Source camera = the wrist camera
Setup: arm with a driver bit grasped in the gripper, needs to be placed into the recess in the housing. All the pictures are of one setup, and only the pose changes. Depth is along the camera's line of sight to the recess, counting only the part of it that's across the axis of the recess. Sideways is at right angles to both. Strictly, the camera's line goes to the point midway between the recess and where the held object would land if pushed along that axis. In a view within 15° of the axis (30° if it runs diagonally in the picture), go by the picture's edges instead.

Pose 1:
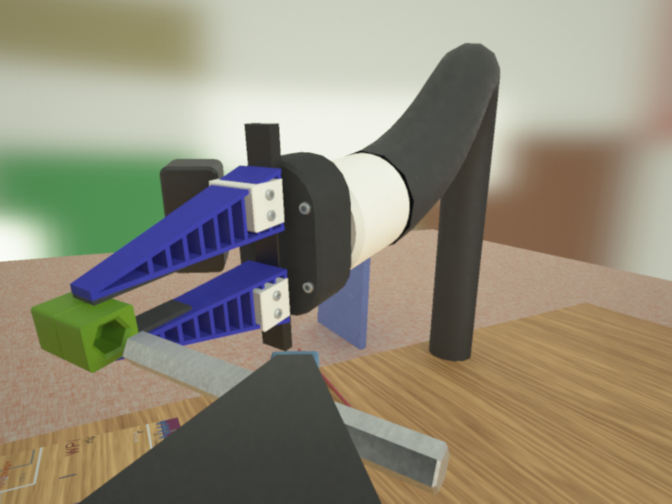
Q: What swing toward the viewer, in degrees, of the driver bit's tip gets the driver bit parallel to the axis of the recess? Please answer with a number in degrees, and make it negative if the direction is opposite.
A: 0

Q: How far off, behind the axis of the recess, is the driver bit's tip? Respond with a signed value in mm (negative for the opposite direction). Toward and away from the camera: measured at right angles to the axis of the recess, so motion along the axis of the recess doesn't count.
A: 0.0
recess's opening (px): (112, 337)
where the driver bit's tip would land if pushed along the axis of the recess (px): (112, 337)

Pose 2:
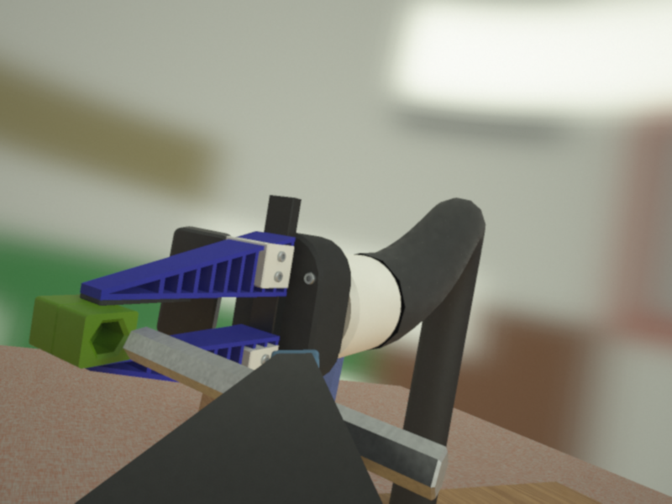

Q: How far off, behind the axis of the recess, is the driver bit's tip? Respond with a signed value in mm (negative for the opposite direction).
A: 1.2
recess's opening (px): (110, 338)
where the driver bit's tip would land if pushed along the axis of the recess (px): (116, 334)

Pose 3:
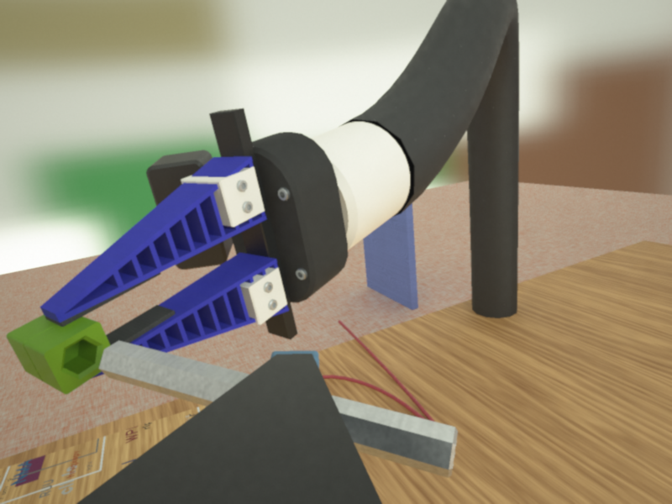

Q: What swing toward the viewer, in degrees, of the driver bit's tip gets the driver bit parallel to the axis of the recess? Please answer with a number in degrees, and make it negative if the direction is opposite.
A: -14

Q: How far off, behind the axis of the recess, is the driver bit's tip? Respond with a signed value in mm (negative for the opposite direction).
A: -4.2
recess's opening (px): (82, 357)
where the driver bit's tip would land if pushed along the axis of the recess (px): (75, 342)

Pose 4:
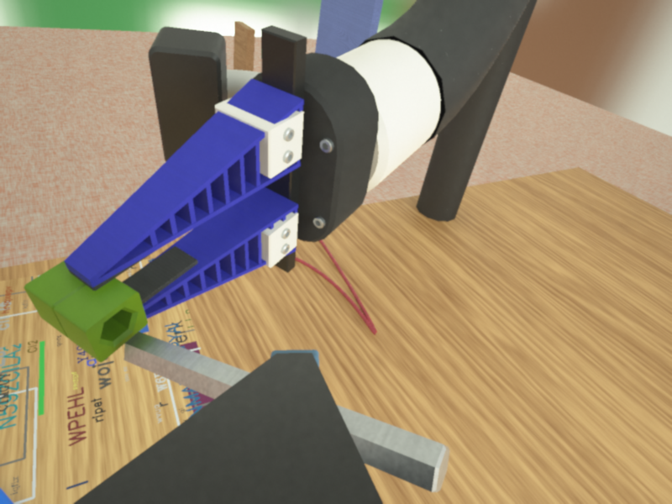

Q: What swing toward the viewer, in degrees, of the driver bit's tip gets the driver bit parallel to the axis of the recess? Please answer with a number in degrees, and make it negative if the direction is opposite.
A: 16

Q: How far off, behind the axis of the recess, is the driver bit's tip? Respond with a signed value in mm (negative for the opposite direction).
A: 5.0
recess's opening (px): (119, 327)
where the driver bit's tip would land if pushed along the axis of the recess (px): (124, 339)

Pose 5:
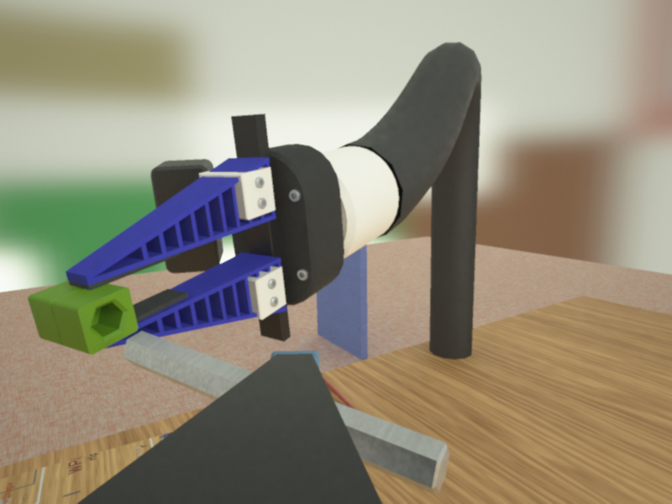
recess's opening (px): (109, 320)
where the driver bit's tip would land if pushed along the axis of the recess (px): (106, 338)

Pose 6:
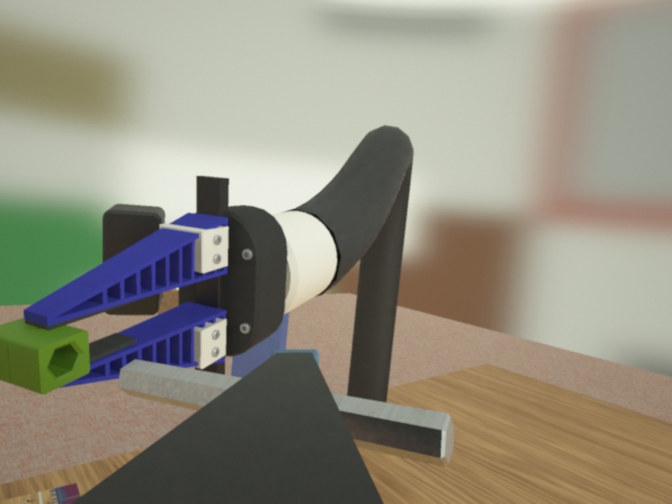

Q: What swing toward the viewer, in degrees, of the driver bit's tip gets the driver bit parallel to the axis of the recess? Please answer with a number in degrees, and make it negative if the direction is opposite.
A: 10

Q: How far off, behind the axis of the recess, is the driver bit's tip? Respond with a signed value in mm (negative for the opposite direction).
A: -3.9
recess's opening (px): (65, 361)
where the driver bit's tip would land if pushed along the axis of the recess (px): (56, 354)

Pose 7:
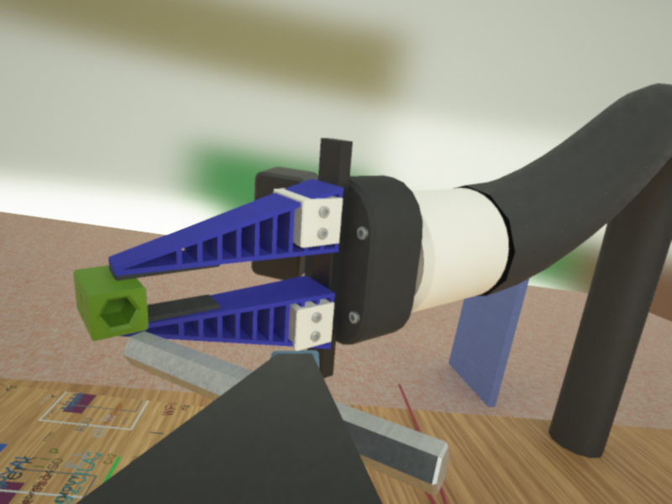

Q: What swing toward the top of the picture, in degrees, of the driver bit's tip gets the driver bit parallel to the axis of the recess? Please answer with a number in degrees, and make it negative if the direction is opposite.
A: 1

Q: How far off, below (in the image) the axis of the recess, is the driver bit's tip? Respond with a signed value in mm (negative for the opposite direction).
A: 2.2
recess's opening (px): (119, 313)
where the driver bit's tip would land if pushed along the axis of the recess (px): (119, 320)

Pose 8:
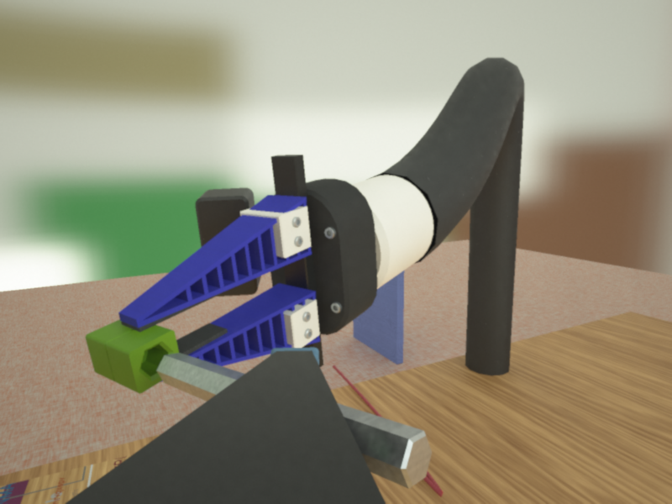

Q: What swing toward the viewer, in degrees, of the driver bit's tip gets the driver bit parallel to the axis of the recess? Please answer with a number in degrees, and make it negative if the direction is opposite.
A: 11

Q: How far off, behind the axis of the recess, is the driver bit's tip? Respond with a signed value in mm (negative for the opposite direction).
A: -2.2
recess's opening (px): (156, 361)
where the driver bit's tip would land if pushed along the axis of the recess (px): (150, 359)
